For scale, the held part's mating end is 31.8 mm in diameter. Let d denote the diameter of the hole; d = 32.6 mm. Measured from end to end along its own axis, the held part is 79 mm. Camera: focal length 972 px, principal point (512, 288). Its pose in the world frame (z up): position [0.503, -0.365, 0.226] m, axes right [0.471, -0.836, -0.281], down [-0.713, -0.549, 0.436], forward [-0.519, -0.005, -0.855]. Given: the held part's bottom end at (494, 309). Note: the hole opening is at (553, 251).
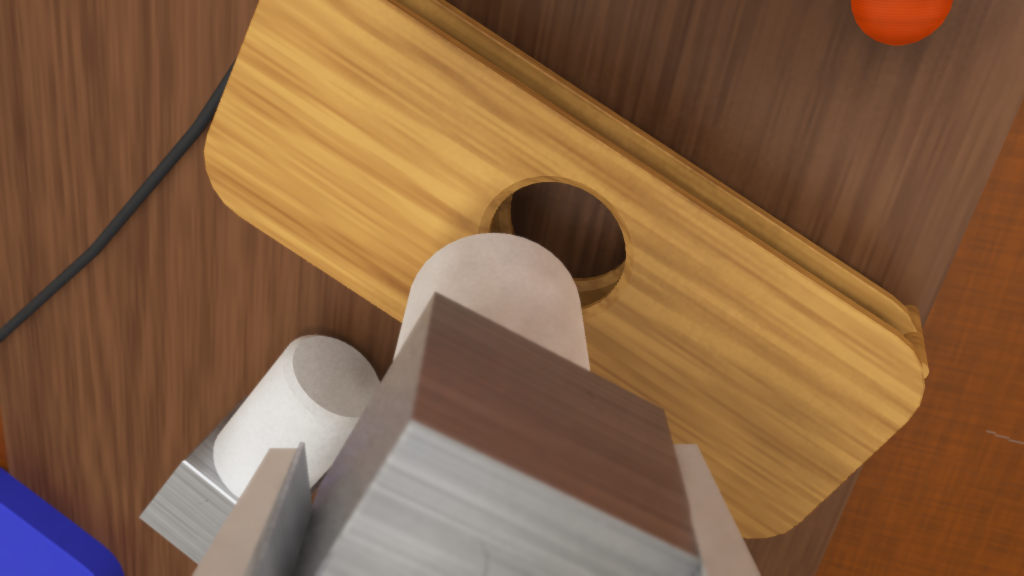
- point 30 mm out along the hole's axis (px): (517, 312)
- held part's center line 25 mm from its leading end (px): (491, 375)

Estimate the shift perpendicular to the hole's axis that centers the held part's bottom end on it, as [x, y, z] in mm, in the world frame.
[-6.9, -4.2, 0.0]

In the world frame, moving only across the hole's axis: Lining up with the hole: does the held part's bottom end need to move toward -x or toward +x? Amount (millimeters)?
6.9 mm -x
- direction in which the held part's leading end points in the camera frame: [0.00, -0.41, 0.91]

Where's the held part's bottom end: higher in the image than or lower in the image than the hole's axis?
higher

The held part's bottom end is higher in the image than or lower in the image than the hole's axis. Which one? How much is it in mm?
8.1 mm higher

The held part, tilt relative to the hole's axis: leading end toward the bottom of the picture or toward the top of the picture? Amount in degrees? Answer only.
3 degrees down

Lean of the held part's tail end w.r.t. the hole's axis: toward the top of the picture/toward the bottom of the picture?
up

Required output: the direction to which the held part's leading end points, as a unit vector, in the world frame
[-0.18, 0.22, -0.96]
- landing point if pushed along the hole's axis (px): (553, 219)
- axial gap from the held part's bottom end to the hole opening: 44.5 mm
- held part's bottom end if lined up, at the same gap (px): (496, 347)

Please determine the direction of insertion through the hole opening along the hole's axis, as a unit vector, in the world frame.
[0.00, 0.00, -1.00]
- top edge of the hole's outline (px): (555, 184)
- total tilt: 16 degrees
